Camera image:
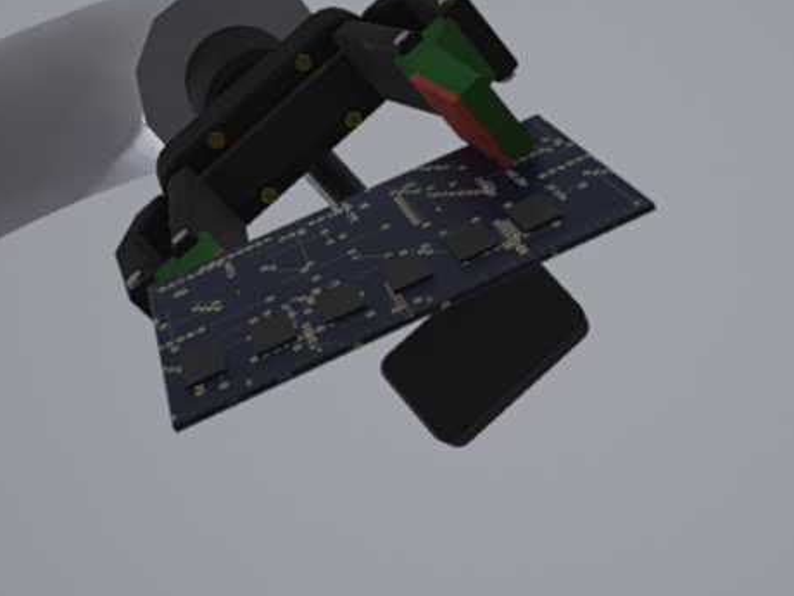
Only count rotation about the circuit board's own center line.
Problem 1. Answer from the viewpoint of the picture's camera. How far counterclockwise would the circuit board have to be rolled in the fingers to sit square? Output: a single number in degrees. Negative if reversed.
18.4

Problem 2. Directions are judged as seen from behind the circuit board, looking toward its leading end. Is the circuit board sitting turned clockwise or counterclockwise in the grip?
Counterclockwise
